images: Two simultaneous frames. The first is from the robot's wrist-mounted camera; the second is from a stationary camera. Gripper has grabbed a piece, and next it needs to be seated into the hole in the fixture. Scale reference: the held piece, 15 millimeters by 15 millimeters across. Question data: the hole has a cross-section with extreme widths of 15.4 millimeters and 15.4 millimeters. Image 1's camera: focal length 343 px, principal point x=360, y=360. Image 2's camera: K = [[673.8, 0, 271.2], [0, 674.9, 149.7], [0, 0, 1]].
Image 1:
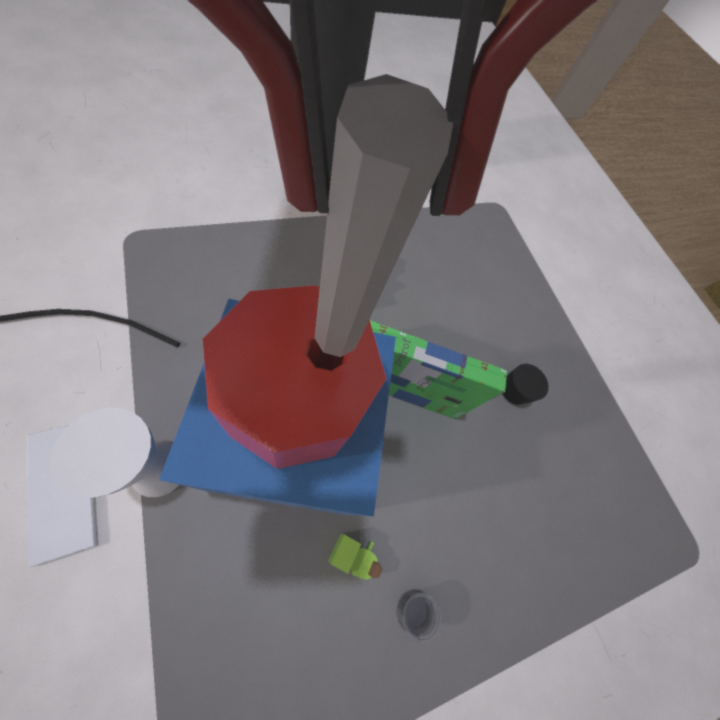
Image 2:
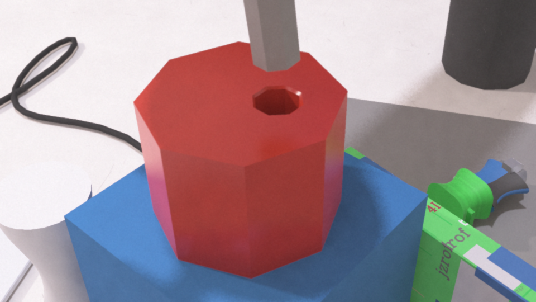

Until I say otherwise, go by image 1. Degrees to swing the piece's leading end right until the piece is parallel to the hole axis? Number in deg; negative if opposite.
0
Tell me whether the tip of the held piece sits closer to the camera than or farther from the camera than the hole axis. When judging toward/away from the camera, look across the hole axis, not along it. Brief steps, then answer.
Image 1: leading end at x=337, y=335, hole at x=327, y=351
Image 2: leading end at x=276, y=56, hole at x=277, y=100
Let g be the gap along the axis, d the offset away from image 1's camera, and s the offset to the right in image 1
s ≈ 2.0 mm
In image 1 it looks 6.3 mm out along the axis: 0.43 g + 0.9 d - 0.01 s = 6.3
In image 2 it looks 13.9 mm out along the axis: 0.82 g + 0.41 d - 0.4 s = 13.9
Solving: g = 18.9 mm, d = -2.0 mm
Final answer: Closer
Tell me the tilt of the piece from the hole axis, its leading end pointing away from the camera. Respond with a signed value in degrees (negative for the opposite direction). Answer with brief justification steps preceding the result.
Leading end at x=337, y=335
50 mm back along its center line: x=359, y=256
If it were straight, that would be at x=365, y=234
The difference has a component of 21.3 px closer to the camera
At about 3.41 px/mm, that's 21.3 / 3.41 = 6.2 mm
Its tail end leans asin(6.2 / 50) = 7° that way, so its leading end points farther from the camera
Final answer: +7
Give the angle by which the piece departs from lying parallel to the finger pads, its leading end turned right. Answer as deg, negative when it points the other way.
-11
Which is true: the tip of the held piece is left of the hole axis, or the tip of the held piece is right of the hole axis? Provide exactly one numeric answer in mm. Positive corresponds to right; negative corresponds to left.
+2.0
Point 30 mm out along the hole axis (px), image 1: x=336, y=313
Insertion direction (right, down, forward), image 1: [-0.19, 0.40, 0.90]
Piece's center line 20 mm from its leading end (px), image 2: x=269, y=2
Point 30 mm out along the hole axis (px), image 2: x=276, y=21
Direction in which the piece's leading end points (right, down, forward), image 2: [0.11, 0.71, 0.70]
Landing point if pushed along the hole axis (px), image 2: x=277, y=105
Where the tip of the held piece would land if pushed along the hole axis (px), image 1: x=331, y=357
